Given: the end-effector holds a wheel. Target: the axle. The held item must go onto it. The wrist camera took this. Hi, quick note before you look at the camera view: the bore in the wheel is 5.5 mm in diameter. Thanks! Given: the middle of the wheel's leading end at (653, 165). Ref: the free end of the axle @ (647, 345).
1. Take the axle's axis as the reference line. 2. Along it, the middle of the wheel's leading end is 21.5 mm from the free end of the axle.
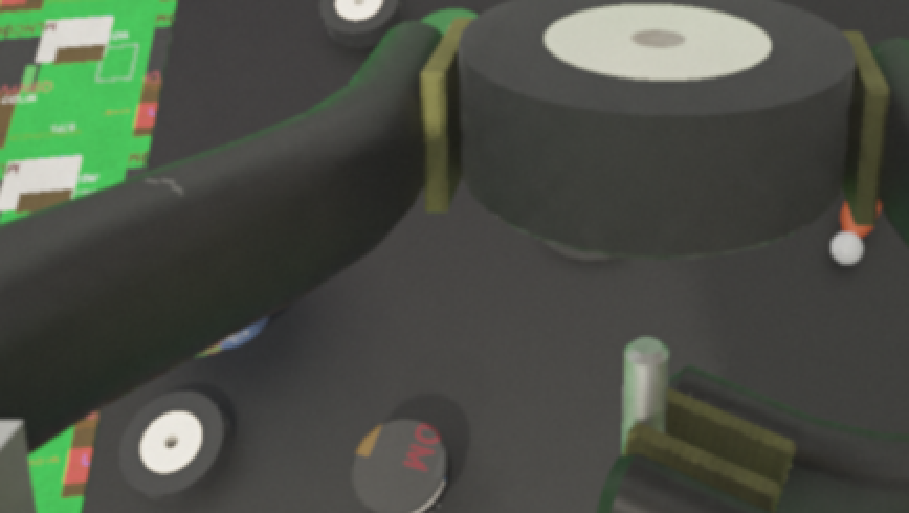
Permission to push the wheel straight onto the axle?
Yes. It's lined up and straight, so slide it straight on.

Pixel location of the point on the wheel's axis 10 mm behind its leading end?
(656, 74)

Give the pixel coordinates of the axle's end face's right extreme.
(661, 345)

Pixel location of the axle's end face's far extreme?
(647, 337)

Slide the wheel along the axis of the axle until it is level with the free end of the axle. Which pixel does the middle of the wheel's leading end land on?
(647, 345)

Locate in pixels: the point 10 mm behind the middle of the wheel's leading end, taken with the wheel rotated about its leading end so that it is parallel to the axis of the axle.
(656, 74)

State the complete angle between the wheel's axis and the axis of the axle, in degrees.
0
